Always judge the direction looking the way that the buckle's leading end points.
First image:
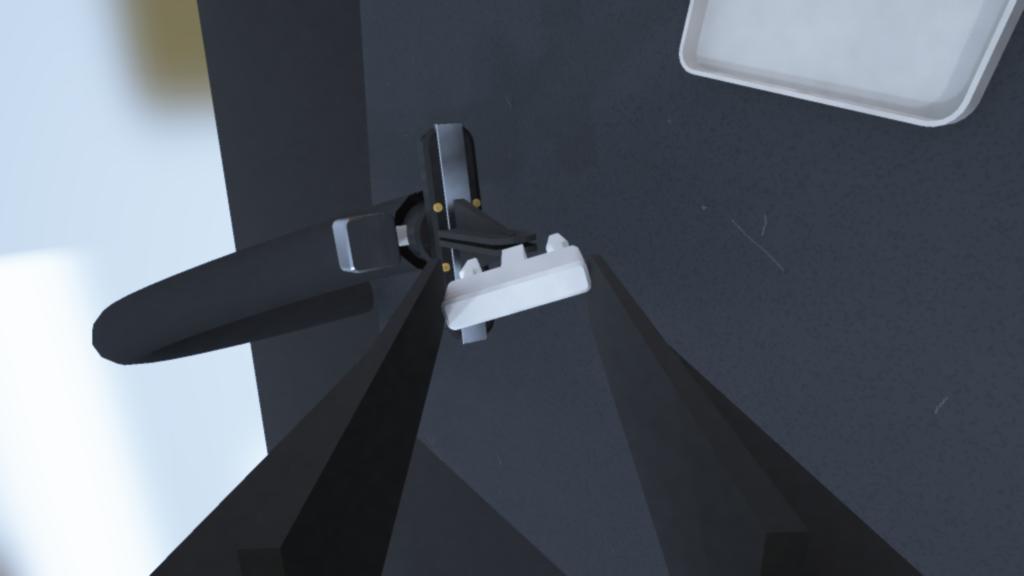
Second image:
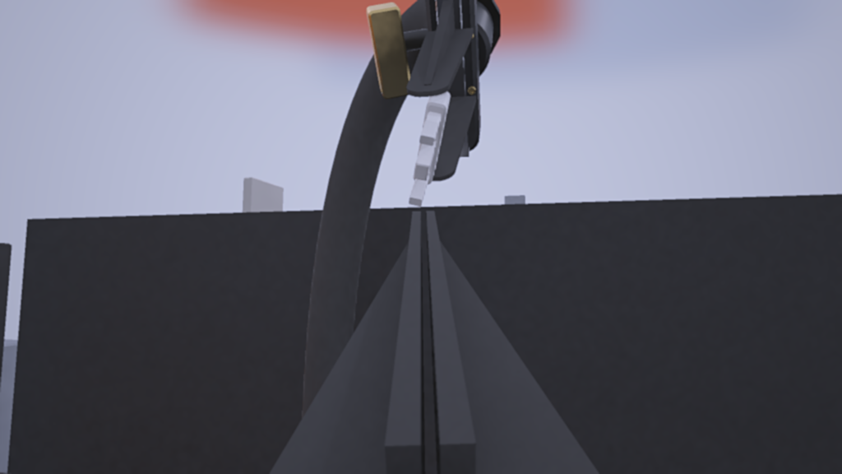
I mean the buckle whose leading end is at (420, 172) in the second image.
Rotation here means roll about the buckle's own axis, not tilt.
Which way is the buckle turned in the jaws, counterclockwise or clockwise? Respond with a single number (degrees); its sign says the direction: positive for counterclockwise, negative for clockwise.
16
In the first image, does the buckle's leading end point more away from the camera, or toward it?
Away
